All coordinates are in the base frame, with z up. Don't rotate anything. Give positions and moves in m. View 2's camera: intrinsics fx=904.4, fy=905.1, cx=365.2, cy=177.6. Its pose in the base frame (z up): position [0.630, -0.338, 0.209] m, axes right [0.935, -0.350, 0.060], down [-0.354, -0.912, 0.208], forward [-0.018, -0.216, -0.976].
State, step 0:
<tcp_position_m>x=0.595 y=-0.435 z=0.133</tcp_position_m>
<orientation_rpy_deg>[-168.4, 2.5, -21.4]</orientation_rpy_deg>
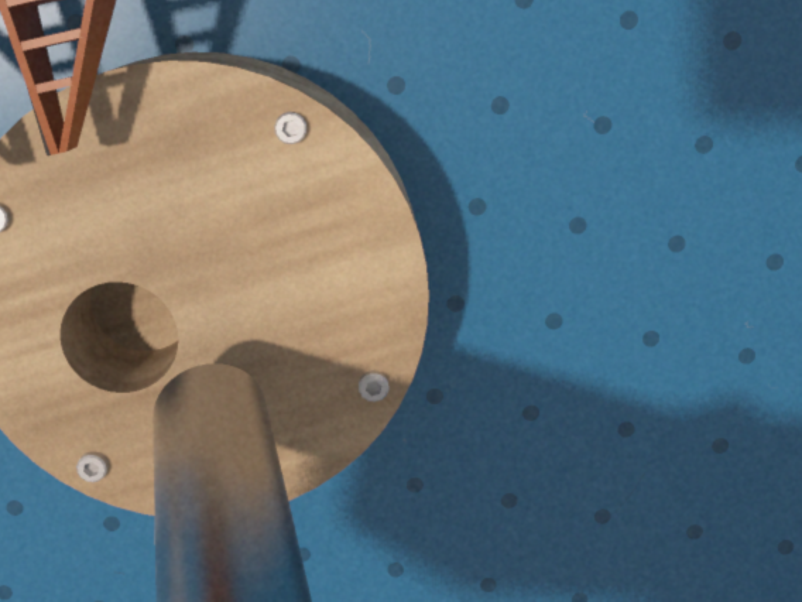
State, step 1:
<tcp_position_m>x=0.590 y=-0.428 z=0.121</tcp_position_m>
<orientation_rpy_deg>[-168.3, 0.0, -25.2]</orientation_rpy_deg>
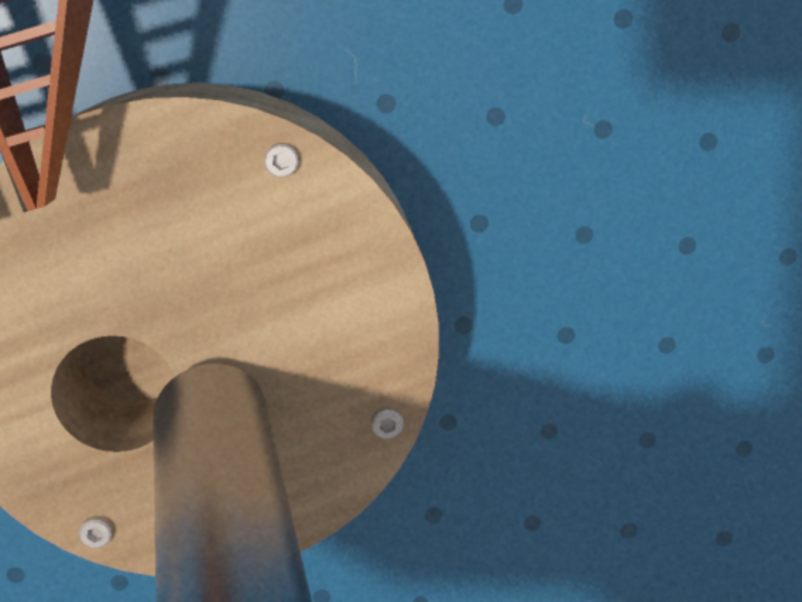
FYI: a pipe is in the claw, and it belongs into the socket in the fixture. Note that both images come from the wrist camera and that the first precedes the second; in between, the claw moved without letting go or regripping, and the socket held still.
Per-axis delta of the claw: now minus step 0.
x=-0.005 y=0.007 z=-0.012
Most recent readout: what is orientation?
[-168.3, 0.0, -25.2]
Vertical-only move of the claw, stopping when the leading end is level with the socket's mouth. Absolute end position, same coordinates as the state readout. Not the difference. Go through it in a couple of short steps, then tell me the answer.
Now at x=0.590 y=-0.428 z=0.121
Move by x=0.000 y=0.000 z=-0.003
x: 0.590 + 0.000 = 0.590
y: -0.428 + 0.000 = -0.428
z: 0.121 - 0.003 = 0.118
Final answer: x=0.590 y=-0.428 z=0.118
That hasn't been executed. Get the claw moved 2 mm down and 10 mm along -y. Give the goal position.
x=0.590 y=-0.438 z=0.119
